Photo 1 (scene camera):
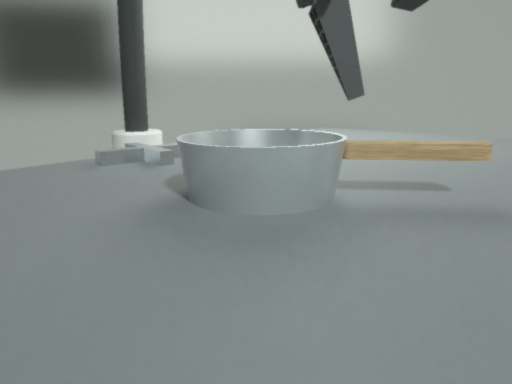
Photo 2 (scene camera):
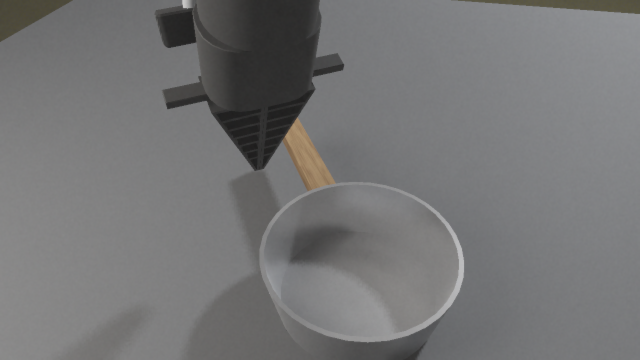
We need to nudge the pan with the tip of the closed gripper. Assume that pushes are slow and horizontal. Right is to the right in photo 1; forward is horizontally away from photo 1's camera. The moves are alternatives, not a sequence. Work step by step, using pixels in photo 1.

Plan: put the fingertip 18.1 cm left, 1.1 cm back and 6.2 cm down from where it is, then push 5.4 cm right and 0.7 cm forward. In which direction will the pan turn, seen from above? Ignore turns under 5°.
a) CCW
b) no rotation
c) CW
Center of mass: [269, 174]
Path: [170, 163] to [226, 162]
Looking along the push, its line passes 4.6 cm left of the center of mass.
Pushing on the left turns it clockwise.
Answer: c

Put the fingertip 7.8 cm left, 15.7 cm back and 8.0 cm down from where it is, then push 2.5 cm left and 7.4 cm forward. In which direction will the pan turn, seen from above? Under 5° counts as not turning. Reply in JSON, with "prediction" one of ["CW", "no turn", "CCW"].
Center of mass: [269, 174]
Path: [285, 225] to [249, 198]
Looking along the push, its line passes 2.9 cm left of the center of mass.
Pushing on the left turns it clockwise.
Answer: {"prediction": "CW"}

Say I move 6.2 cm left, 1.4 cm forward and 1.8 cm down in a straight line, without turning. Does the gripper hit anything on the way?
Path of the gripper's tip: [356, 97] to [291, 116]
Height above the table: 8.6 cm to 6.8 cm
Nothing is in the way.
Answer: No.

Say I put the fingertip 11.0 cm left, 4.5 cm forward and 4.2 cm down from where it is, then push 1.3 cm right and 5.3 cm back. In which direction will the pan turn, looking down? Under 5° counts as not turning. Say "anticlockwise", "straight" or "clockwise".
Center of mass: [269, 174]
Path: [244, 136] to [256, 142]
Looking along the push, its line passes 0.3 cm right of the center of mass.
That leaves almost no lever to turn it.
Answer: straight

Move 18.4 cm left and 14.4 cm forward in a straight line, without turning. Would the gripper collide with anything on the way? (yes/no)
Path of the gripper's tip: [356, 97] to [188, 96]
Height above the table: 8.6 cm to 8.6 cm
Nothing is in the way.
Answer: no
